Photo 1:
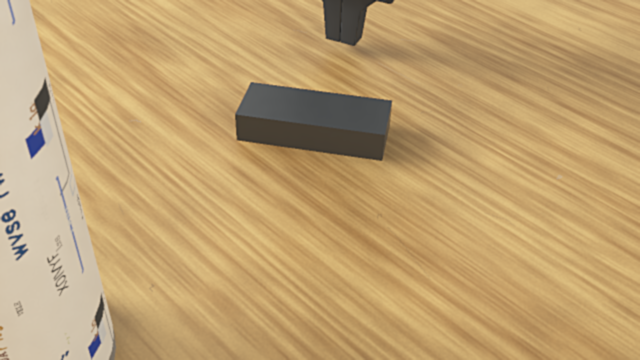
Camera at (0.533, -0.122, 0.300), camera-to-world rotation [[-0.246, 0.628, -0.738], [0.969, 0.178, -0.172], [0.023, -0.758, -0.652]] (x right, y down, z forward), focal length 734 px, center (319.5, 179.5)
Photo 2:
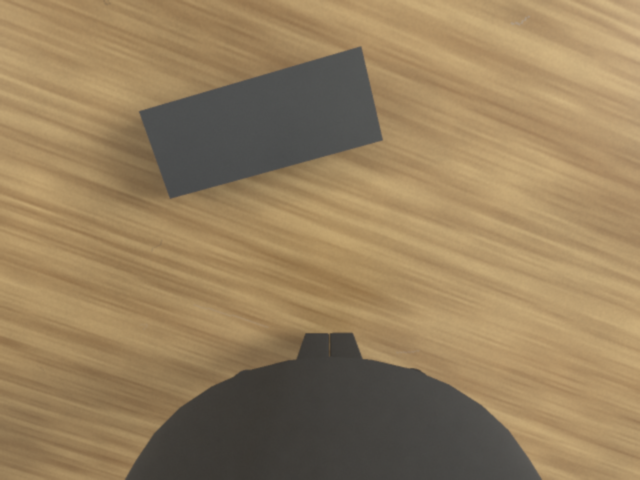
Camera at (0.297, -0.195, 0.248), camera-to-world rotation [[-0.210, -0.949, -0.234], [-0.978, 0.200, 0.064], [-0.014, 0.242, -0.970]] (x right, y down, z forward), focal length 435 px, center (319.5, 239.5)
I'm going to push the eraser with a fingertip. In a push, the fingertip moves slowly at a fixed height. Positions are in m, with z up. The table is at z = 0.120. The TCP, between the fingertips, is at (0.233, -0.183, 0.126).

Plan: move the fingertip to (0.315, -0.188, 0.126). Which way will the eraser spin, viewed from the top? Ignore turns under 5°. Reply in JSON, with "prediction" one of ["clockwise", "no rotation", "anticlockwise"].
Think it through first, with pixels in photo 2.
The push goes from (329, 346) to (286, 66).
In photo 2, it goes mostly up.
The center of mass is at (264, 126).
The push's line passes right of the center of mass.
Pushing up, right of the center of mass, turns it counterclockwise.
Answer: {"prediction": "anticlockwise"}
